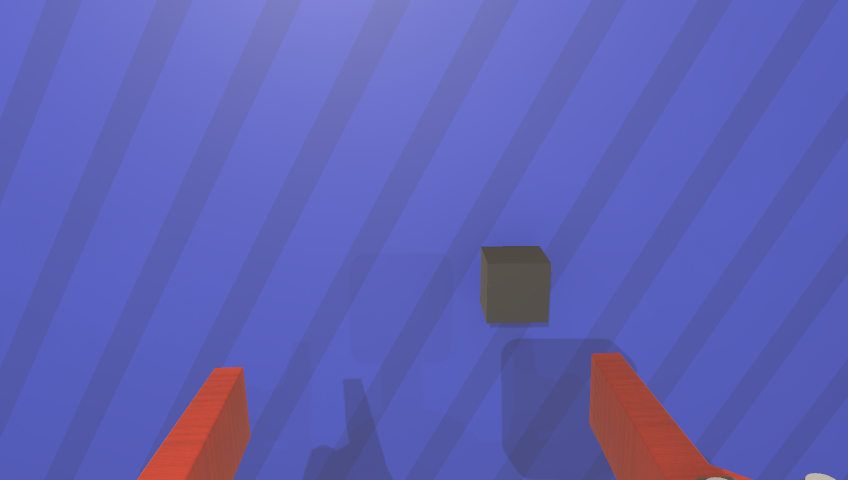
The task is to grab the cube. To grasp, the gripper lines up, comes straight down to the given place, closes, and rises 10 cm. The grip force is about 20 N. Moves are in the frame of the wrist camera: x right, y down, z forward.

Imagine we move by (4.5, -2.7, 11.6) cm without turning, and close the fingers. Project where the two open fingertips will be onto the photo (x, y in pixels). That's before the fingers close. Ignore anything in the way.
(439, 264) and (636, 257)

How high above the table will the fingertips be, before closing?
0.9 cm

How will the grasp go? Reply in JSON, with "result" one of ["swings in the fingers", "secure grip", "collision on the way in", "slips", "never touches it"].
{"result": "secure grip"}
